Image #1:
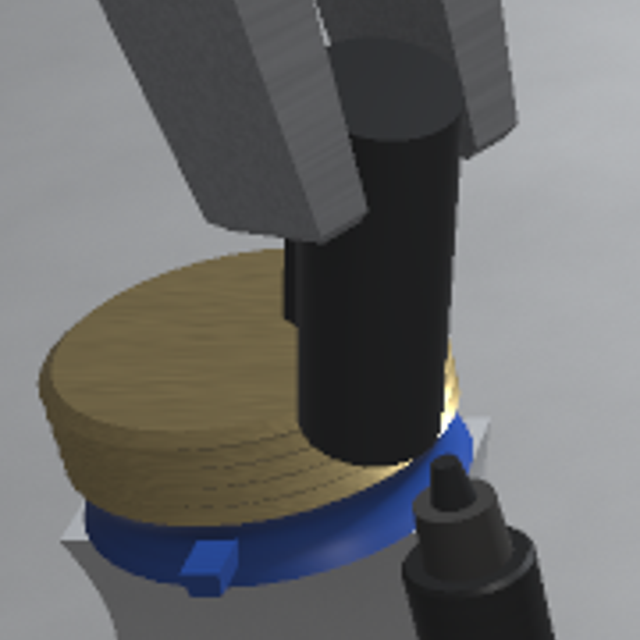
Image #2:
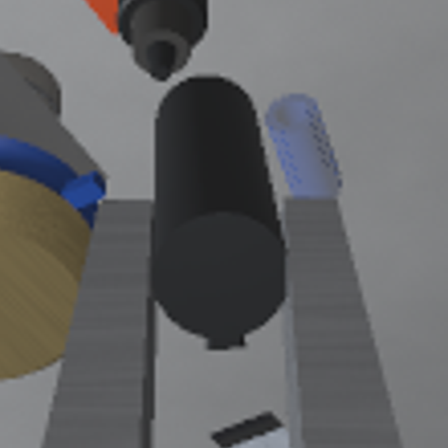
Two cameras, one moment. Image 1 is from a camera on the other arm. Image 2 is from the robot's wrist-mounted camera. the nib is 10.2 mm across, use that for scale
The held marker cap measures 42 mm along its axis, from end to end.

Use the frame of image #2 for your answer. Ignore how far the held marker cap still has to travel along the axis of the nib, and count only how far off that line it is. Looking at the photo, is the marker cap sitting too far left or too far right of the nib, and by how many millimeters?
Too far right, 7 mm
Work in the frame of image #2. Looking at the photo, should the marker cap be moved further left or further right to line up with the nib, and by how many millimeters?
Further left, 7 mm
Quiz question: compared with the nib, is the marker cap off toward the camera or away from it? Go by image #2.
Away from it
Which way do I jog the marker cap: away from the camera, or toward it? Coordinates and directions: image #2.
toward
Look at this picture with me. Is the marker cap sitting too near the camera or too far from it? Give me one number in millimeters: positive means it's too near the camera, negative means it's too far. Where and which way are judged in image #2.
-2 mm
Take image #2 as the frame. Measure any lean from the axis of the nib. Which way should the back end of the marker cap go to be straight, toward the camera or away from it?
Away from the camera, by 20°.
